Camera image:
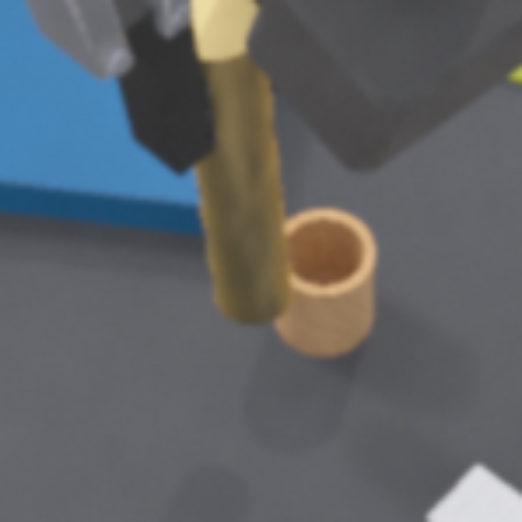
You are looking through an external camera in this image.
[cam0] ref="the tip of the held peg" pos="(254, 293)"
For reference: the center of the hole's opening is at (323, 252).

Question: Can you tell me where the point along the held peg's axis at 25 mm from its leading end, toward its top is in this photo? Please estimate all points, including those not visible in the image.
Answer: (245, 229)

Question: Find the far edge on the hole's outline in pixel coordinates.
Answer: (323, 217)

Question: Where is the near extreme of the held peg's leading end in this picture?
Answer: (254, 326)

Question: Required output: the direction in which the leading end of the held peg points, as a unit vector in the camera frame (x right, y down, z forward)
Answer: [0.01, 0.53, 0.85]

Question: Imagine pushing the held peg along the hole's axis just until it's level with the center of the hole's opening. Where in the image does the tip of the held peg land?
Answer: (254, 311)

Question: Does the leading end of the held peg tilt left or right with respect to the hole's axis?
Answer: right

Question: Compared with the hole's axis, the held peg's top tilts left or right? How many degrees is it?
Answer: 3° left

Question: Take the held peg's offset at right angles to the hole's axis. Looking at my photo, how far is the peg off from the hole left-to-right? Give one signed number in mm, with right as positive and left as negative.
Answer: -16 mm

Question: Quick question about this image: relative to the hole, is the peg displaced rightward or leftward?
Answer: It's displaced leftward.

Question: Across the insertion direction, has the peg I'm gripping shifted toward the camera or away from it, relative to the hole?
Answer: It has shifted toward the camera.

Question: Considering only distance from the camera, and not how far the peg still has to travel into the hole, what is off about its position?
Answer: It is too close to the camera

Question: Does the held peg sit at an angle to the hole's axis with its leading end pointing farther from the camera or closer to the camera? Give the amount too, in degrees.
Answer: 1° closer

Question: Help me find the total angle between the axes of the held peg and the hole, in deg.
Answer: 3
